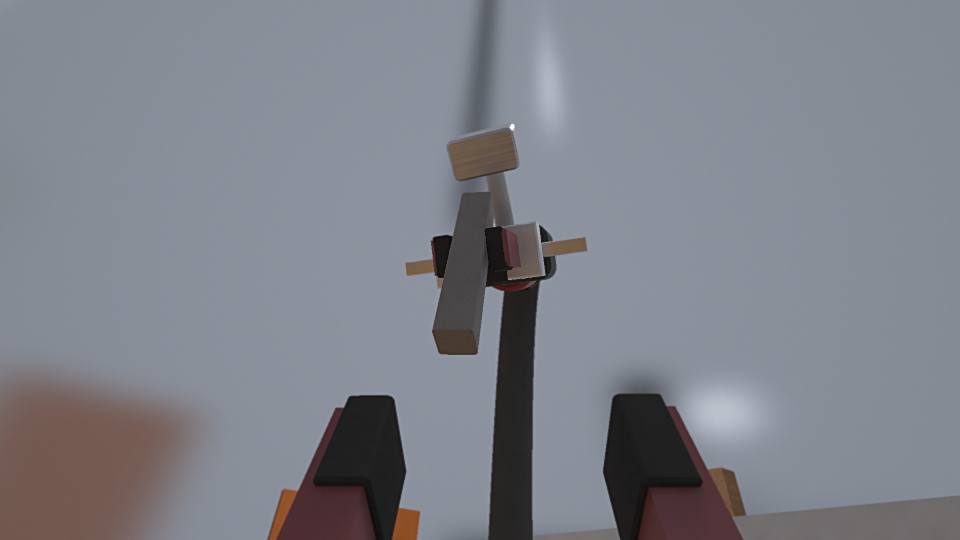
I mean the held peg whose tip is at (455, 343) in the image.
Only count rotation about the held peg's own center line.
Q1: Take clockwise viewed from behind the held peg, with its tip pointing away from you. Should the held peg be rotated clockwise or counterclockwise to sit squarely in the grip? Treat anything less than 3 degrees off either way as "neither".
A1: clockwise
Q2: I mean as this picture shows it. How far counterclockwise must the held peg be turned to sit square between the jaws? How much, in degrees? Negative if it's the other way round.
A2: 9
